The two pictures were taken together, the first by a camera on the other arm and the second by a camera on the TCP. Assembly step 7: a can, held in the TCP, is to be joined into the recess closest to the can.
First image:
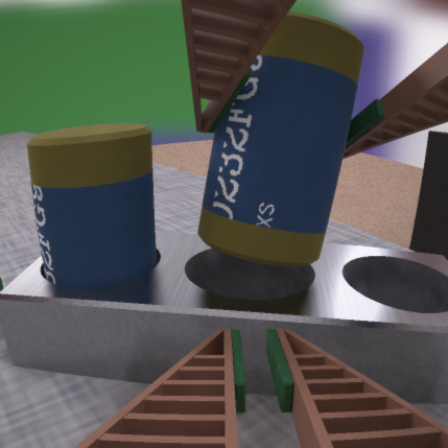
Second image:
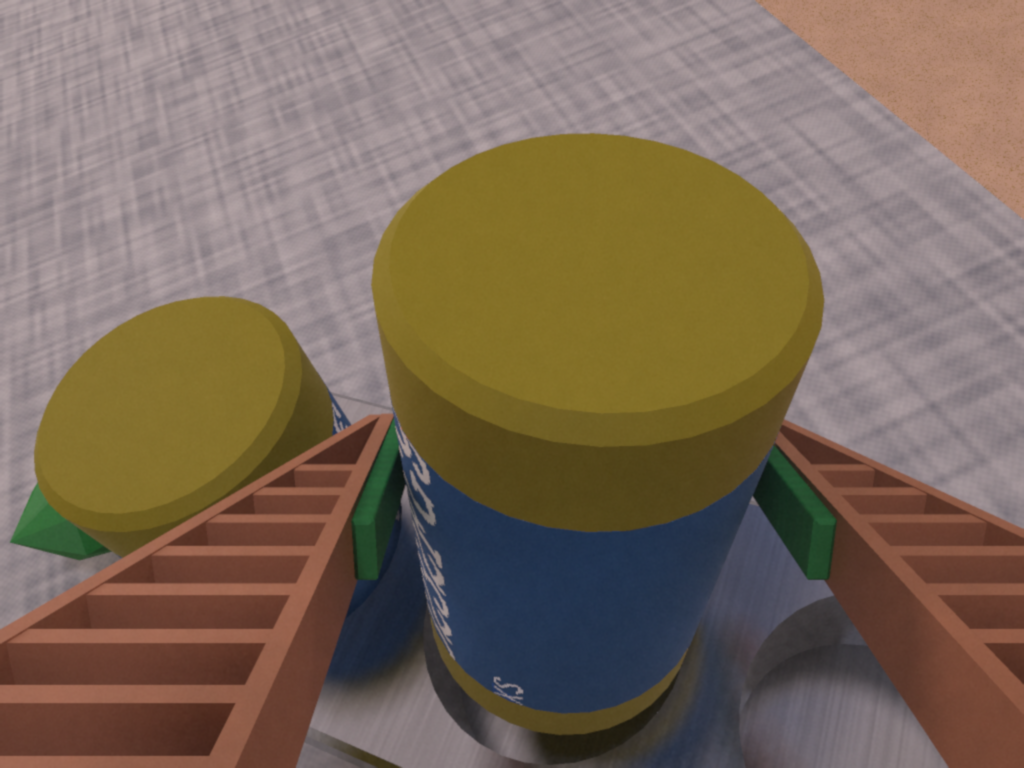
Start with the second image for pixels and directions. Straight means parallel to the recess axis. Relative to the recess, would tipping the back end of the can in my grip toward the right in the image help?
No

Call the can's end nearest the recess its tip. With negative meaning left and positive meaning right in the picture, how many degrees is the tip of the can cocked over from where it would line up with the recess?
-11.5°

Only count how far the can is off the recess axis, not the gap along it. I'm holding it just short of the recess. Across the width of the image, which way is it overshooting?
To the right.

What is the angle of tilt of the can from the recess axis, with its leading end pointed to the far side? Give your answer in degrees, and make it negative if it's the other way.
-0.8

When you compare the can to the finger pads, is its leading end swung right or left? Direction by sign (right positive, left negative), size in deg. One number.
0.0
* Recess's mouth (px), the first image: (250, 268)
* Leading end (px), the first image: (257, 247)
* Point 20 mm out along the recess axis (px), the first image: (252, 216)
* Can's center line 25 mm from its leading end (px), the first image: (271, 180)
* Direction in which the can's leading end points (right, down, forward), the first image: [-0.17, 0.91, 0.39]
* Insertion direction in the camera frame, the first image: [-0.02, 0.86, 0.51]
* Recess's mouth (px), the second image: (551, 621)
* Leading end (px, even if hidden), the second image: (560, 604)
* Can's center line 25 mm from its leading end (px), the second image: (567, 532)
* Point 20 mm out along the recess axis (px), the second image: (533, 580)
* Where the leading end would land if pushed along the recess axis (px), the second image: (566, 619)
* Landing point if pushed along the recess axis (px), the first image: (256, 267)
